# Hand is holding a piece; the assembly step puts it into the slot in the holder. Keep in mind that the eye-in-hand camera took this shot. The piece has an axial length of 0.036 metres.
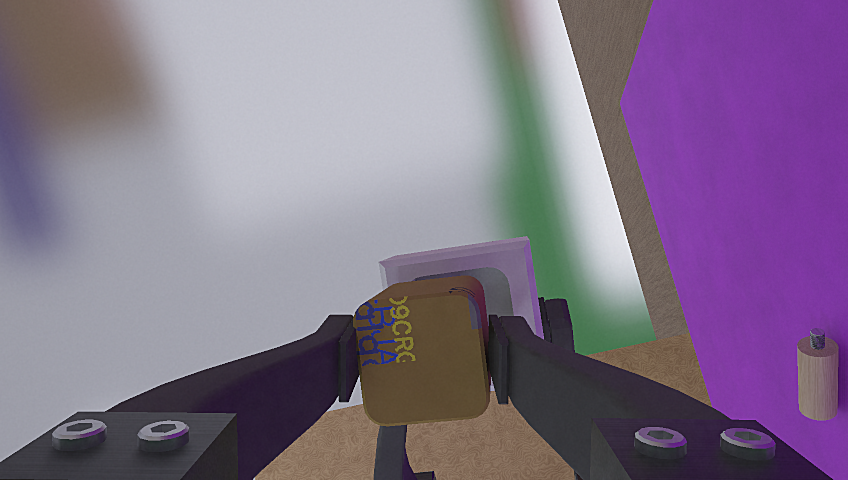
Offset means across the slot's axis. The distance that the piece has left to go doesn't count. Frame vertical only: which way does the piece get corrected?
Toward the top

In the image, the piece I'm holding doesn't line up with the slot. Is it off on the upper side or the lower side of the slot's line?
lower

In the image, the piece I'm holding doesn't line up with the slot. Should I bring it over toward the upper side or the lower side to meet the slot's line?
upper

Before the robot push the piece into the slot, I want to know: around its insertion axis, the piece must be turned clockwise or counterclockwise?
Counterclockwise

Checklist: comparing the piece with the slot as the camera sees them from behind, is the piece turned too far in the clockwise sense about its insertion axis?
Yes

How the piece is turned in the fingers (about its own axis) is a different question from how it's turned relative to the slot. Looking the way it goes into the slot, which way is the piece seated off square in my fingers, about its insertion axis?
Counterclockwise

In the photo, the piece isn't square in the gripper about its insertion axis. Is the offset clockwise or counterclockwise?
Counterclockwise

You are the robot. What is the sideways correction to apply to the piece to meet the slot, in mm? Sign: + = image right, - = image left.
+5.9 mm

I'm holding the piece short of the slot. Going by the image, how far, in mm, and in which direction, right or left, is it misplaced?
5.9 mm, left

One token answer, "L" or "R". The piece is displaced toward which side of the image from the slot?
L
